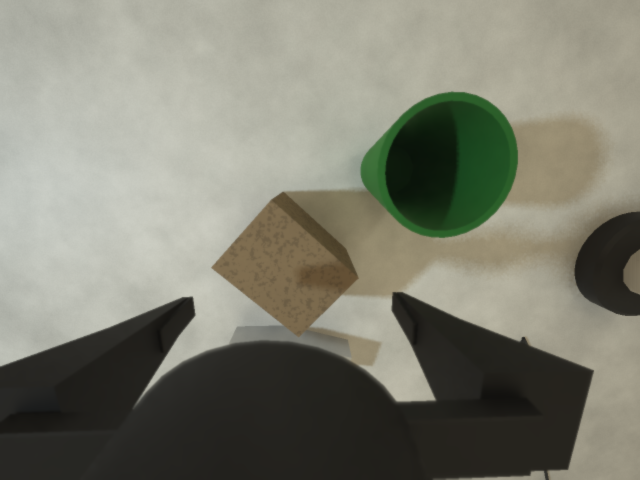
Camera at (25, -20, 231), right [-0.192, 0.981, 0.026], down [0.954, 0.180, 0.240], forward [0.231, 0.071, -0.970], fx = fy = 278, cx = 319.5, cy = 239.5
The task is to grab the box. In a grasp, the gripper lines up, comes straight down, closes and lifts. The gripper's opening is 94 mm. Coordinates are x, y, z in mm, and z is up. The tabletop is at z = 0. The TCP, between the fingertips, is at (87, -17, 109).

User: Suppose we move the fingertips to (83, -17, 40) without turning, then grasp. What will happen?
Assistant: A finger hits the box on the way in.

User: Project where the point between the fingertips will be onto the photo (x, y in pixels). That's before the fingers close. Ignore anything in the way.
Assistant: (300, 253)
